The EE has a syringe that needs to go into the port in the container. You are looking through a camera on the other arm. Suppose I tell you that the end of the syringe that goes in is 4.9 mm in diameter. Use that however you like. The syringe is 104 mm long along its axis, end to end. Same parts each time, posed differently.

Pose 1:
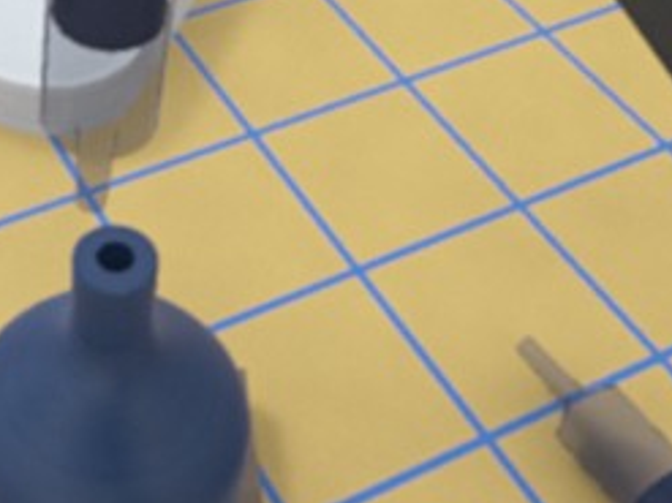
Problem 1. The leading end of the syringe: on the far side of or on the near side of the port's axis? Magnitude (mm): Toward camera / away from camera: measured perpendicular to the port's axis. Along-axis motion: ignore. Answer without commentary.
near side, 2.4 mm

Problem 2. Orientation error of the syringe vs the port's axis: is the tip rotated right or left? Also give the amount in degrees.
left, 2 degrees
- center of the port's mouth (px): (115, 257)

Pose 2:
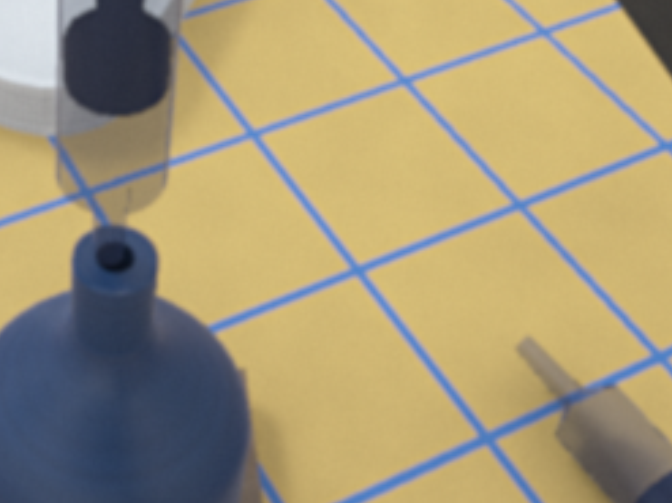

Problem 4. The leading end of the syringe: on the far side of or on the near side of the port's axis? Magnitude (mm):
far side, 0.4 mm

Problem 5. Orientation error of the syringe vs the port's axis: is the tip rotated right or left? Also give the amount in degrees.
0 degrees
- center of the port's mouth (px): (115, 257)
